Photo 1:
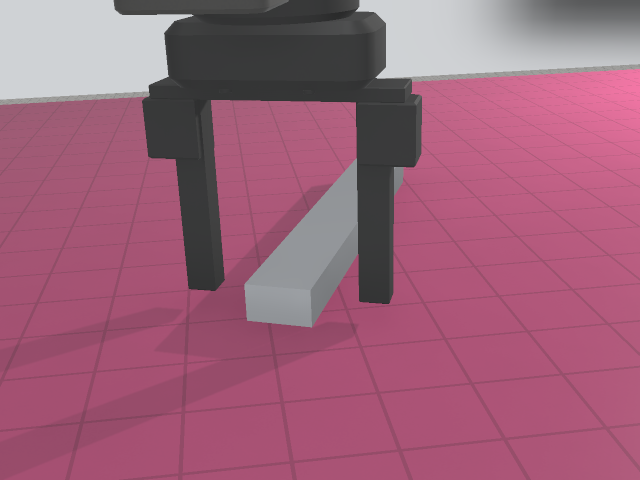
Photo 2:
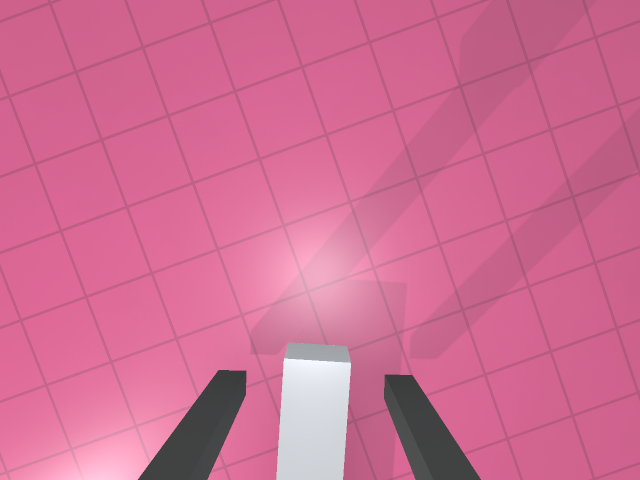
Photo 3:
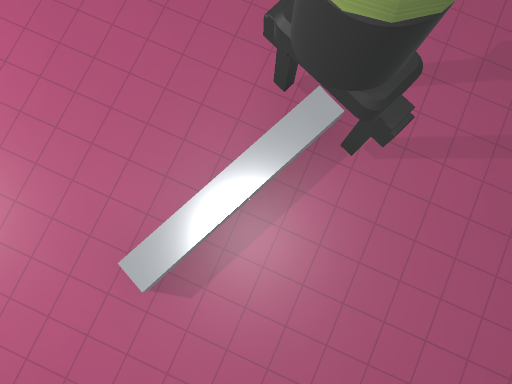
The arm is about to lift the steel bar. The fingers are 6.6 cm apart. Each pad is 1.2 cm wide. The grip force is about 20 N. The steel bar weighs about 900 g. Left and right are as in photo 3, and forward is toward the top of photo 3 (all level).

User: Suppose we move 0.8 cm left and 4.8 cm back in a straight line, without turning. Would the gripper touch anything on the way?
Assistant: Yes
